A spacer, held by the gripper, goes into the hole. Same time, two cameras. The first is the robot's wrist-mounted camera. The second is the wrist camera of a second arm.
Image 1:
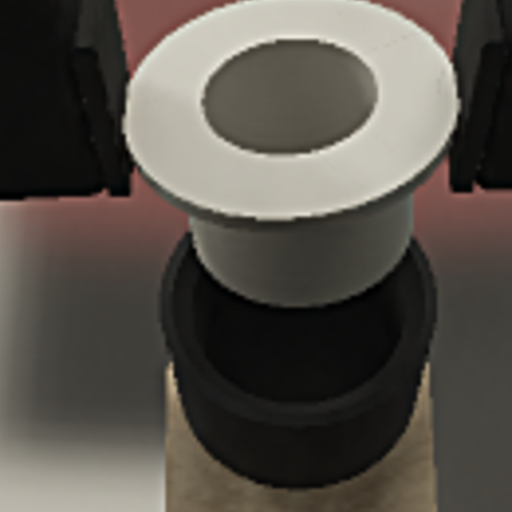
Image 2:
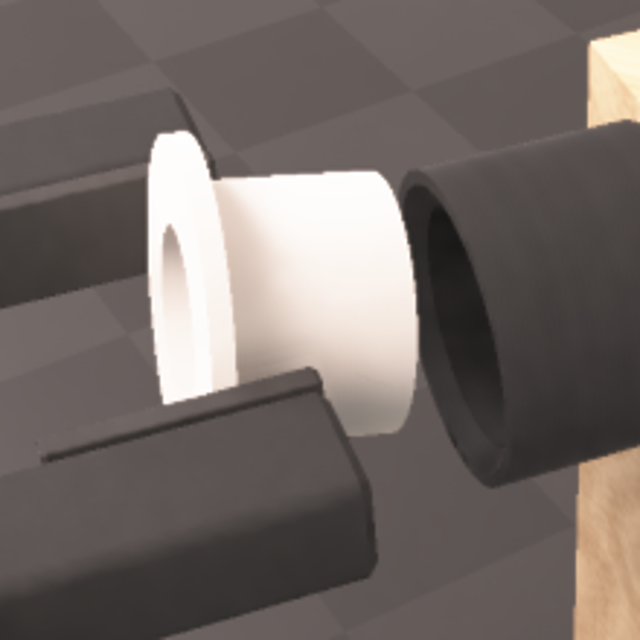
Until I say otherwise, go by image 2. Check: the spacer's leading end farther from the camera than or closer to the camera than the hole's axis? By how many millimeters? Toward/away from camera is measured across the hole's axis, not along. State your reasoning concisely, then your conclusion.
Image 2: leading end at [379, 303], hole at [450, 331]
Image 1: leading end at [302, 219], hole at [298, 297]
Let g be the gap along the axis, d the offset away from image 2's camera, and s the offset downward in image 2
s ≈ -4.1 mm
In image 2 it looks 5.5 mm out along the axis: 0.97 g + 0.25 d = 5.5
In image 1 it looks 0.4 mm across the axis (right is positive): -0.75 d + 0.66 s = 0.4
Solving: g = 6.7 mm, d = -4.1 mm
Answer: closer, 4.1 mm
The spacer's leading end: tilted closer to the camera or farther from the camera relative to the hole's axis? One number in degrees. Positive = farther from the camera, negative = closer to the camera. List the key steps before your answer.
If it were straight, the spacer would be seen about 78° from end-on
It's seen about 75° from end-on
Its back end leans 78 - 75 = 3° closer to the camera, so its leading end points farther from the camera
Answer: +3
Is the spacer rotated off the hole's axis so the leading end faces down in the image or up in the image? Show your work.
Leading end at [379, 303]
10 mm back along its center line: [269, 311]
If it were straight, that would be at [272, 330]
The difference has a component of 18.9 px up in the image
At about 11.46 px/mm, that's 18.9 / 11.46 = 1.6 mm
Its back end leans asin(1.6 / 10) = 9° that way, so its leading end points down in the image
Answer: down
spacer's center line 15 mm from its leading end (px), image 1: [292, 117]
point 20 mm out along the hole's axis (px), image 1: [298, 196]
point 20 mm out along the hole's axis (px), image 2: [242, 386]
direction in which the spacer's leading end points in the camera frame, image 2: [0.95, -0.11, 0.29]
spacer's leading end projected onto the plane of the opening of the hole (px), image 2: [450, 284]
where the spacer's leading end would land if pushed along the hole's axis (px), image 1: [302, 251]
